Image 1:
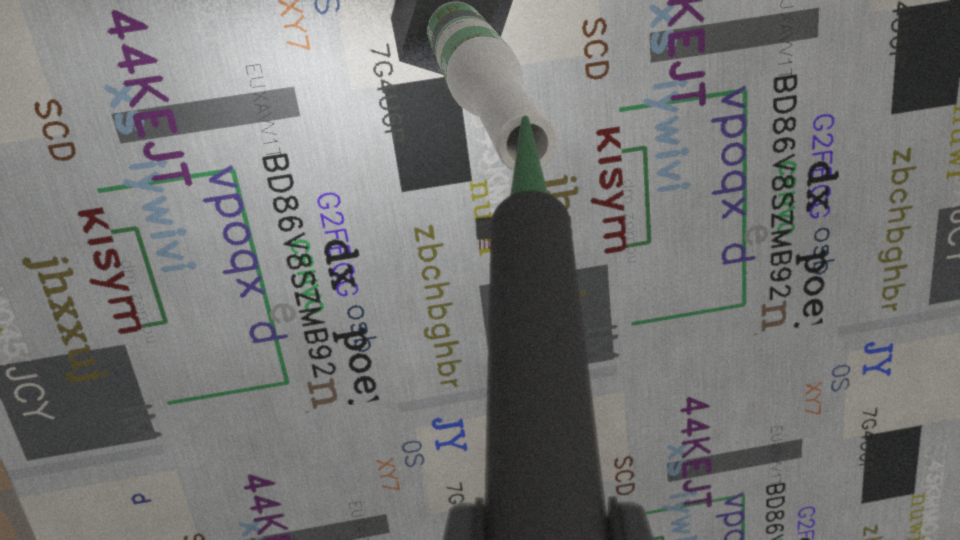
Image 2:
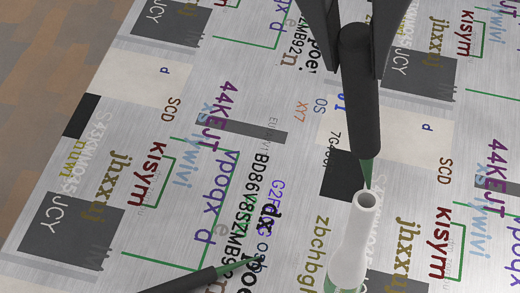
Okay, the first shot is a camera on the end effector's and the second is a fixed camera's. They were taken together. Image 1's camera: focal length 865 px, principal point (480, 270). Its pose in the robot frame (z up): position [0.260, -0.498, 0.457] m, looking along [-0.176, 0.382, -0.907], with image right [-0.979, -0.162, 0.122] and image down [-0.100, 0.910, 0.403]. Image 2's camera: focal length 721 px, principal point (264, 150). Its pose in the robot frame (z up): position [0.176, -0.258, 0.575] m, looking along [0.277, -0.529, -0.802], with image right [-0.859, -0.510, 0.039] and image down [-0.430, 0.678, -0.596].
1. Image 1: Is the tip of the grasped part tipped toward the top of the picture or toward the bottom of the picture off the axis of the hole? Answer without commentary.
up

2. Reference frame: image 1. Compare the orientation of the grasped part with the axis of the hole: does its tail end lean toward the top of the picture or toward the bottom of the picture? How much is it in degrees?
down, 11°

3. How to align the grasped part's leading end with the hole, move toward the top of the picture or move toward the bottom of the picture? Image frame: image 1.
down
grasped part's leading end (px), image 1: (525, 119)
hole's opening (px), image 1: (527, 144)
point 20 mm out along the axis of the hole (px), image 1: (545, 172)
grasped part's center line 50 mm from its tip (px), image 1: (531, 250)
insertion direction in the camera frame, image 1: [-0.12, -0.40, 0.91]
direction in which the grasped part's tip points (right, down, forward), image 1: [0.02, -0.57, 0.82]
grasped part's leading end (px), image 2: (368, 188)
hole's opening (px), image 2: (366, 200)
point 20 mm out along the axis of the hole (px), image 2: (373, 177)
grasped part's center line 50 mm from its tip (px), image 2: (364, 137)
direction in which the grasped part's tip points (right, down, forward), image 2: [0.16, 0.48, 0.86]
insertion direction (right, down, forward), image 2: [-0.04, 0.60, 0.80]
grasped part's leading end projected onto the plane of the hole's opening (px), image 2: (368, 190)
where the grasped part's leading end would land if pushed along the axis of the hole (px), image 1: (523, 117)

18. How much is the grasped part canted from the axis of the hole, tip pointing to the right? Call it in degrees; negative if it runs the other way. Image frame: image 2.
9
